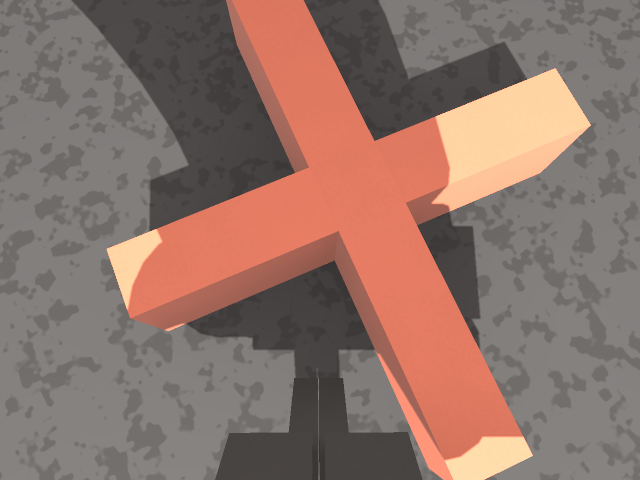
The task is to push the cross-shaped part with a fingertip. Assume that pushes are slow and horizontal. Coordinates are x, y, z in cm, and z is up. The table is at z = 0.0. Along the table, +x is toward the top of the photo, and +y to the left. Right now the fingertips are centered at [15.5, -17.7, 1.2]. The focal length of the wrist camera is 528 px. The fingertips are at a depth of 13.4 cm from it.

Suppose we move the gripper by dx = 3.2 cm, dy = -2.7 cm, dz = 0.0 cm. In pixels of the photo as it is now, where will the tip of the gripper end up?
[419, 270]

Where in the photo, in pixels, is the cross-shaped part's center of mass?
[352, 205]

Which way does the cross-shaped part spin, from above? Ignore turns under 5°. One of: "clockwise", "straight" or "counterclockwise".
counterclockwise

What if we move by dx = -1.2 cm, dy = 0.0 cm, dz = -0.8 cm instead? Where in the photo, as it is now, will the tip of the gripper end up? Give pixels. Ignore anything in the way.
[318, 443]
